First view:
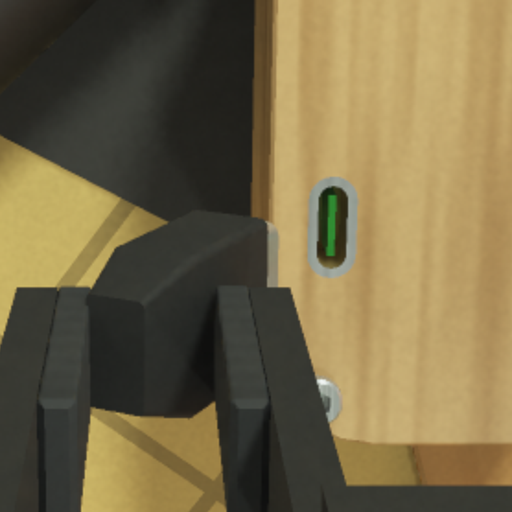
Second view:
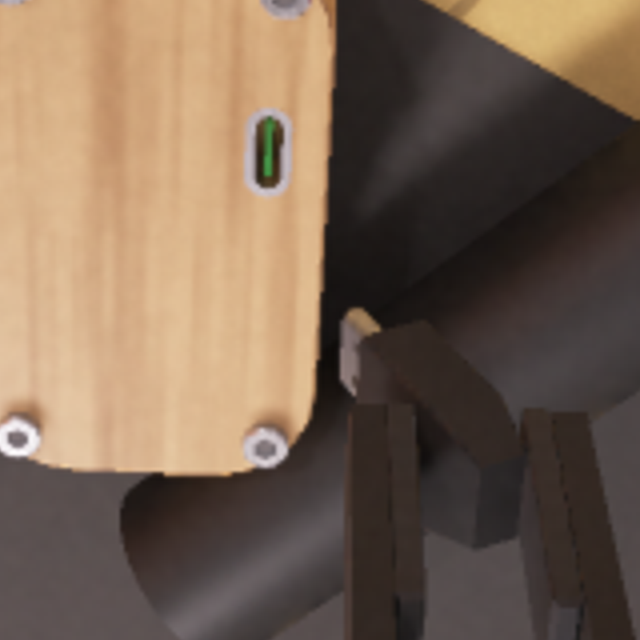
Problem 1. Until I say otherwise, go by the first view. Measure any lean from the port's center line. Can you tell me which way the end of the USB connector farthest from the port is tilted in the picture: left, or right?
Left
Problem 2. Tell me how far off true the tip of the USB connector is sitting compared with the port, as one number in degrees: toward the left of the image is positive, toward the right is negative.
-28°
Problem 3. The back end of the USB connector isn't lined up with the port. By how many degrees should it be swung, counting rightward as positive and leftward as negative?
+28°
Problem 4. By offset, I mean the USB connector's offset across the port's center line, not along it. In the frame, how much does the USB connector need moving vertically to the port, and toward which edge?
4.3 mm, toward the bottom edge
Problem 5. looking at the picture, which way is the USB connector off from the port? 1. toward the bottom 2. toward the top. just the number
2
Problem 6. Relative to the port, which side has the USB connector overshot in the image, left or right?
Left
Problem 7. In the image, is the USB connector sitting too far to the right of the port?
No
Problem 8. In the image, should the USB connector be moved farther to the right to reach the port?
Yes
